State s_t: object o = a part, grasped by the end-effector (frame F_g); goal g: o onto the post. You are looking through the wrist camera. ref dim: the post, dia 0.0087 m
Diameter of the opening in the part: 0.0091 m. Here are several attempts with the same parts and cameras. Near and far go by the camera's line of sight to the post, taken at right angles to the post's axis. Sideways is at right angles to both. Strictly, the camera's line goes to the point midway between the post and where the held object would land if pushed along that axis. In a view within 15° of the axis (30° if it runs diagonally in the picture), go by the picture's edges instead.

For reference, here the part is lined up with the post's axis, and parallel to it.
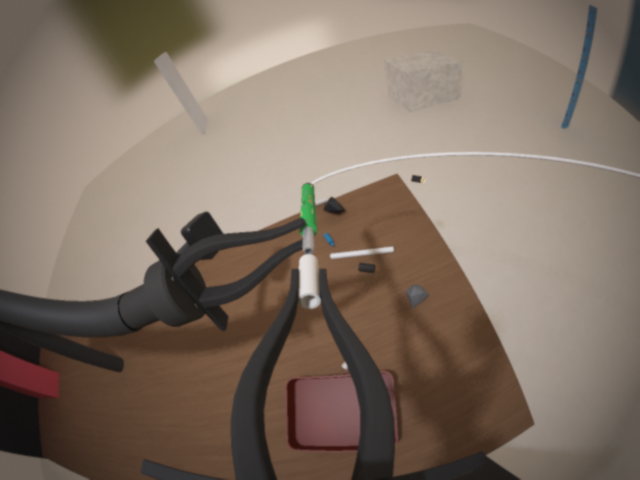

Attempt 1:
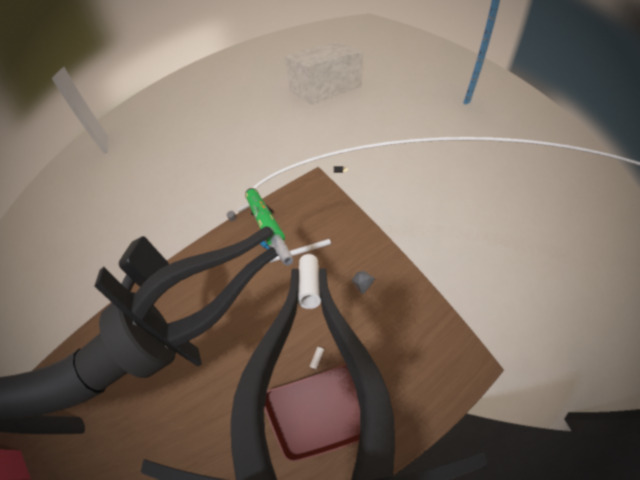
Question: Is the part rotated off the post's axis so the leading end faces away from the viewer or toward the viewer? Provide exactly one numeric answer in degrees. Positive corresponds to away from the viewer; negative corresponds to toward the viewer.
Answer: 10
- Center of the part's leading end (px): (308, 261)
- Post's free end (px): (288, 261)
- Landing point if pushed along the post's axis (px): (306, 259)

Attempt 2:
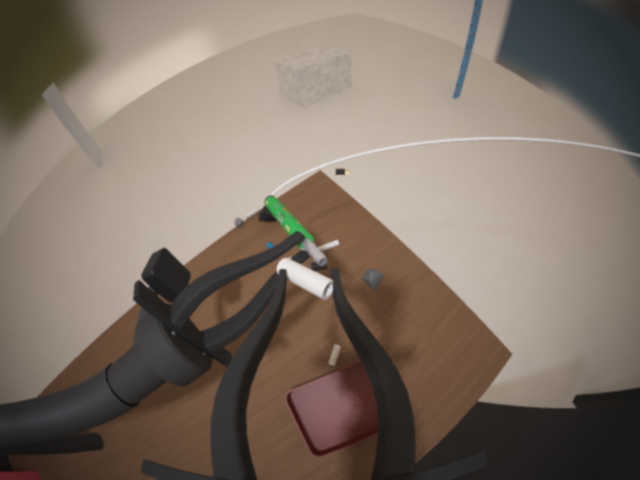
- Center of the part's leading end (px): (283, 266)
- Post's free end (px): (322, 261)
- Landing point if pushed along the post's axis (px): (282, 264)

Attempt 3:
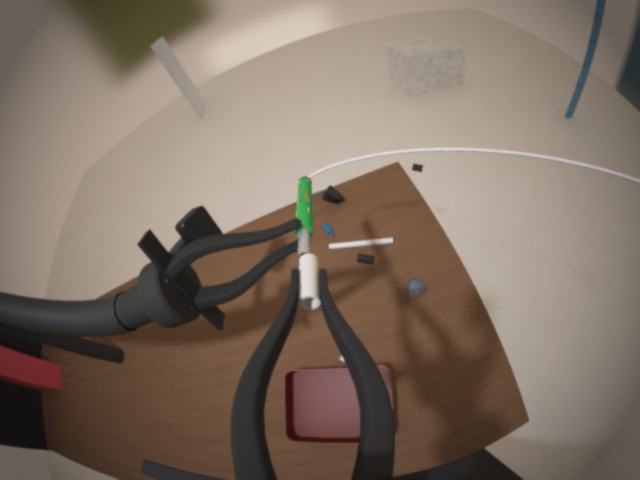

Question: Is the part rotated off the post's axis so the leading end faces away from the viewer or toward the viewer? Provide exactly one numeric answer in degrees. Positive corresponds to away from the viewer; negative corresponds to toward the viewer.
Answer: 0
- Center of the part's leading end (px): (308, 260)
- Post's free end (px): (303, 256)
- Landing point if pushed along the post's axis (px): (308, 256)

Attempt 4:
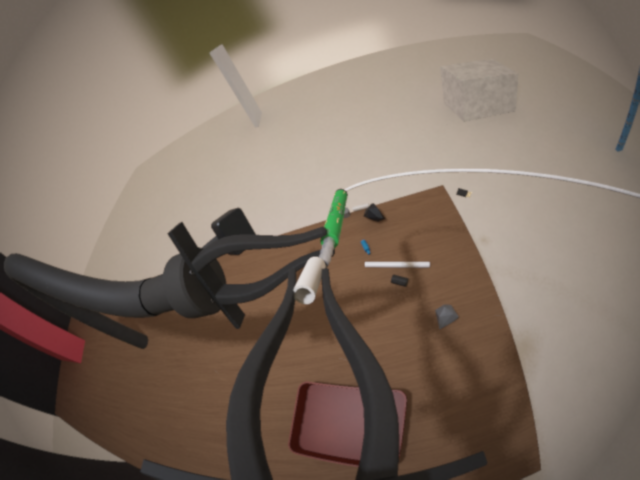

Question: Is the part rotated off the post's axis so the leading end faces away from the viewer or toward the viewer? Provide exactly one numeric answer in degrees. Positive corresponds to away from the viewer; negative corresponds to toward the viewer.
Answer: 10
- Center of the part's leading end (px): (316, 265)
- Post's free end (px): (323, 264)
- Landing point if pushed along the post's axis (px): (316, 264)

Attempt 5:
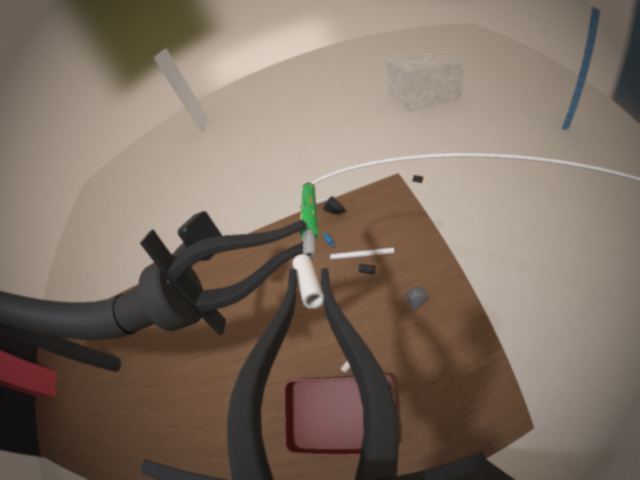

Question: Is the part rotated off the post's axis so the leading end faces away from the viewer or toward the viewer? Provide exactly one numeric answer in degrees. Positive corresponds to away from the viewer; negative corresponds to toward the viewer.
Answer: 1
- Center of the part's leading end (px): (301, 262)
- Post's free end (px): (309, 256)
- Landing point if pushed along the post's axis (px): (302, 258)

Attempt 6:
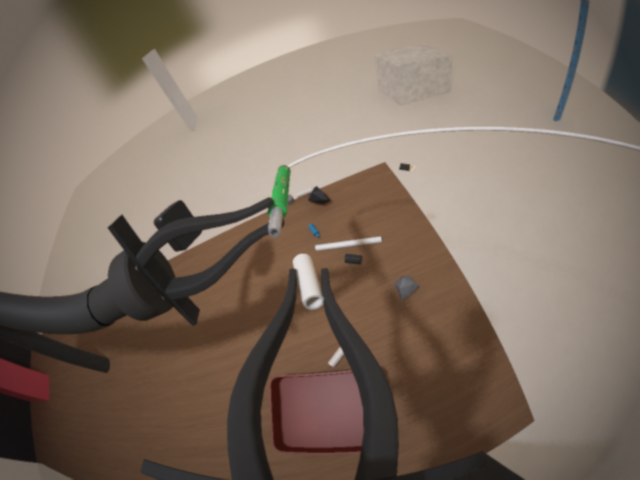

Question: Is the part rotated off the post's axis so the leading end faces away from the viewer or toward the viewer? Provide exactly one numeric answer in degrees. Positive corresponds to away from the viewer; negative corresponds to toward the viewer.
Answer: -3
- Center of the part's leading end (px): (302, 261)
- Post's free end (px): (274, 232)
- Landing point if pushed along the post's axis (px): (302, 260)

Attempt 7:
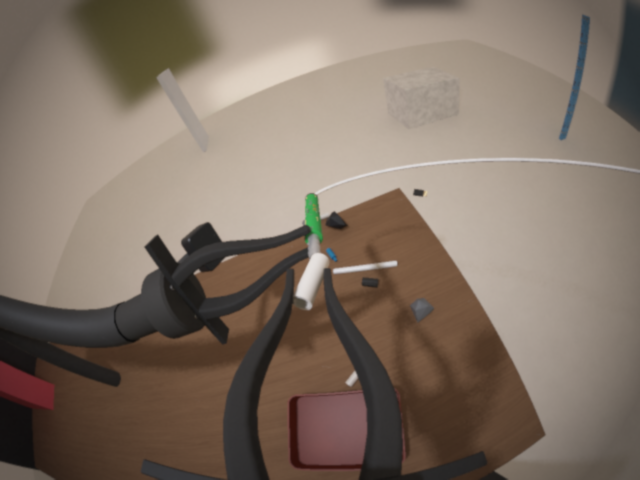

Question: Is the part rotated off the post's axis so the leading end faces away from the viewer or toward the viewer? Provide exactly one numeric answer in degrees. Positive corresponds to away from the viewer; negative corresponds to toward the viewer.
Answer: -12
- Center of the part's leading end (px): (320, 260)
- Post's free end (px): (314, 258)
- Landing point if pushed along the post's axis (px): (320, 257)
